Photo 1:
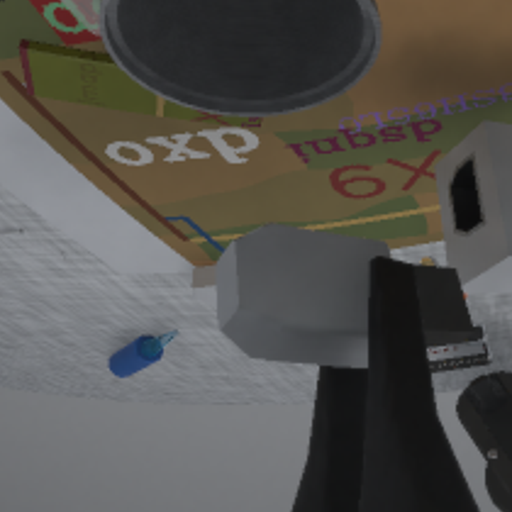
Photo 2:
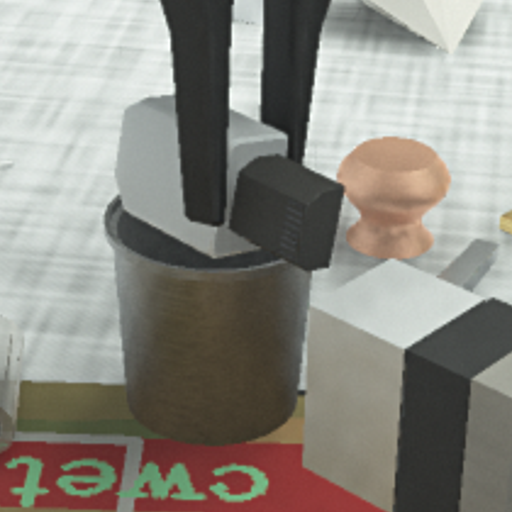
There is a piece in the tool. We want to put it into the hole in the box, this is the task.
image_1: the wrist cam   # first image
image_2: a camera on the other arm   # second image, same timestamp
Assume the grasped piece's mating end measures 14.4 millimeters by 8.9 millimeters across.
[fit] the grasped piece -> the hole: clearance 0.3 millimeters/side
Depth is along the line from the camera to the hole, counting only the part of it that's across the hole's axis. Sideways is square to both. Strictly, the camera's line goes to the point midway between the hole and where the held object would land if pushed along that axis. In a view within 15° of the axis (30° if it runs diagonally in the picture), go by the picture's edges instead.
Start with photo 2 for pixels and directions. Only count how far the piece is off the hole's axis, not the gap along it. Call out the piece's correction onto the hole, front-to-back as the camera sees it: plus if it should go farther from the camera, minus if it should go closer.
+15.6 mm
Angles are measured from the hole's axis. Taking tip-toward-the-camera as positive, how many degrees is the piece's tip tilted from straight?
3 degrees
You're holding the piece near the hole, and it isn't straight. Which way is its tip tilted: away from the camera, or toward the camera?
toward
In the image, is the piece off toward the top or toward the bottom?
Top
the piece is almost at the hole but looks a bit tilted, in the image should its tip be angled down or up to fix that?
its tip should be angled up.
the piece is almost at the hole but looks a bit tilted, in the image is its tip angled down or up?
its tip is angled down.
